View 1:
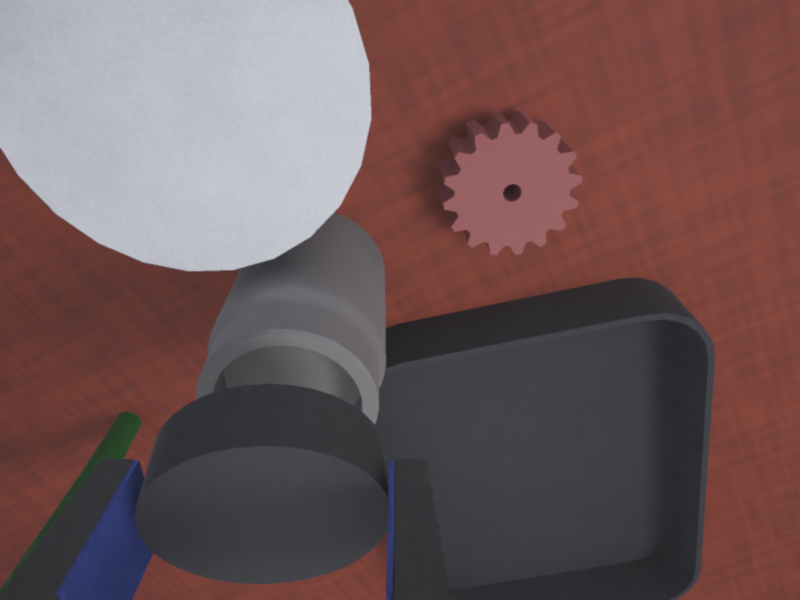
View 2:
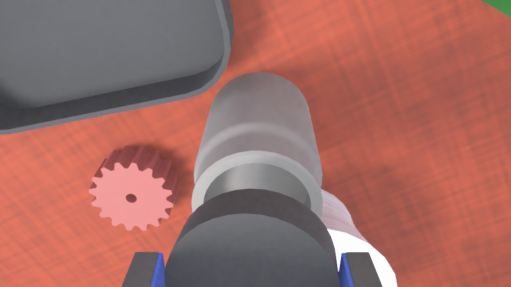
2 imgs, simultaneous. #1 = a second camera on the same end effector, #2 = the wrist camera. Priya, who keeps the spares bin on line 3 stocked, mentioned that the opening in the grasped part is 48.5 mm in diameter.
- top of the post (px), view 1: (288, 407)
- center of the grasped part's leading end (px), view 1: (272, 461)
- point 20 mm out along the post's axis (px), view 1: (276, 463)
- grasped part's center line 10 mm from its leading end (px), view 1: (269, 500)
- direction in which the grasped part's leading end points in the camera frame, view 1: [-0.10, -0.62, 0.78]
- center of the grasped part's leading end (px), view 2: (255, 259)
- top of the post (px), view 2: (256, 209)
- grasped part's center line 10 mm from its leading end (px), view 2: (252, 279)
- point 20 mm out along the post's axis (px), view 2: (255, 247)
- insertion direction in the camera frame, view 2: [0.03, -0.48, 0.88]
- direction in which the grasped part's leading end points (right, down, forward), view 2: [0.10, -0.34, 0.93]
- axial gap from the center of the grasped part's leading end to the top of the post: 22 mm
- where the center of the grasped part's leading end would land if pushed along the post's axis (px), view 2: (256, 216)
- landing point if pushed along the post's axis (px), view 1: (286, 397)
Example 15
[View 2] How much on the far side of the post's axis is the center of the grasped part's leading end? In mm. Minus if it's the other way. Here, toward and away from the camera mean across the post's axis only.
3
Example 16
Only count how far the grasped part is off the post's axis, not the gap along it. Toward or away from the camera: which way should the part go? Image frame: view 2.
Toward the camera
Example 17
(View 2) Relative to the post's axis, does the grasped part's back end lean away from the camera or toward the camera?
toward
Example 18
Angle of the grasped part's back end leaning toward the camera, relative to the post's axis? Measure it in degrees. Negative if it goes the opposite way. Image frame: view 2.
8
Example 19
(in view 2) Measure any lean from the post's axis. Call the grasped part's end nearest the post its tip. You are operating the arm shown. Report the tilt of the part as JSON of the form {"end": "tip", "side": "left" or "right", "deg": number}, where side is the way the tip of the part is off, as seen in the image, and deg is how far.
{"end": "tip", "side": "right", "deg": 4}
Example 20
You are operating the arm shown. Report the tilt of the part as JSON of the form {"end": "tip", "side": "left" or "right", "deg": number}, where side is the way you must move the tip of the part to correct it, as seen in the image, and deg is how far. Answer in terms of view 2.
{"end": "tip", "side": "left", "deg": 4}
